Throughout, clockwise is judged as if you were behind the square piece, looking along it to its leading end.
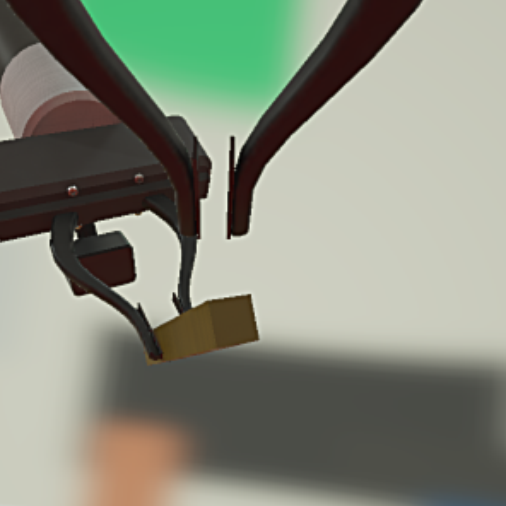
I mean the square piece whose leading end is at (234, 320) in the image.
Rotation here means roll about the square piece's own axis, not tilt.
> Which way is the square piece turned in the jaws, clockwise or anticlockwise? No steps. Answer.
Anticlockwise
